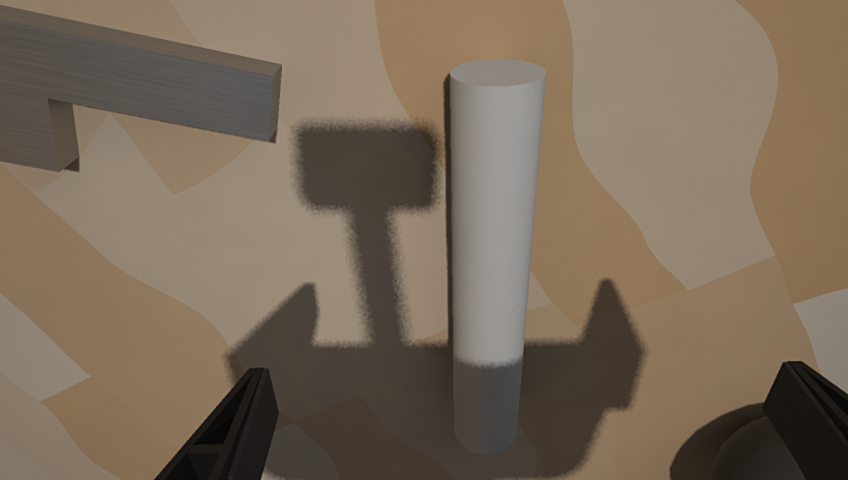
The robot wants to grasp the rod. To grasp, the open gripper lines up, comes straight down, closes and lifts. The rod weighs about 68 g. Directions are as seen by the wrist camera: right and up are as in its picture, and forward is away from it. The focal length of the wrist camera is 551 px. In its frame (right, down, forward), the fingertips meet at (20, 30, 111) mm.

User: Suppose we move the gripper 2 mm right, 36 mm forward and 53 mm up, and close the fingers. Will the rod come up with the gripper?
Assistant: No.

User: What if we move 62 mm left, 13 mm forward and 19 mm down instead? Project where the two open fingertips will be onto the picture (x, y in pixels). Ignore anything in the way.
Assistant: (16, 458) and (457, 453)

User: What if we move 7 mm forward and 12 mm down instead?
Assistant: (283, 435) and (750, 430)
